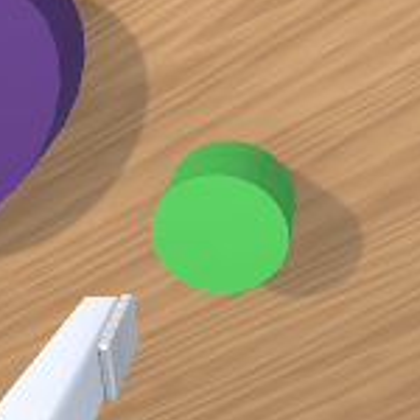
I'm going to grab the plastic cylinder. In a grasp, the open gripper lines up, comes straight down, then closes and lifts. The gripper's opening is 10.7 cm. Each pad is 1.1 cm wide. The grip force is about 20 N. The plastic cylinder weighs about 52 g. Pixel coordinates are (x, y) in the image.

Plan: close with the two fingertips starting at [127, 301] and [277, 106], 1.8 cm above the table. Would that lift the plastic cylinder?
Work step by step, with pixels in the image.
Way in: clear.
The fingers overlap it by 0.9 cm from their tips.
Width at the pads: 4.9 cm
Once gripped, the pads press on it about 10° from head-on.
Weight: about 52 g
Center of mass: [226, 215], 1.1 cm horizontally from the middle of where it's gripped
The pads can hold that.
Answer: Yes
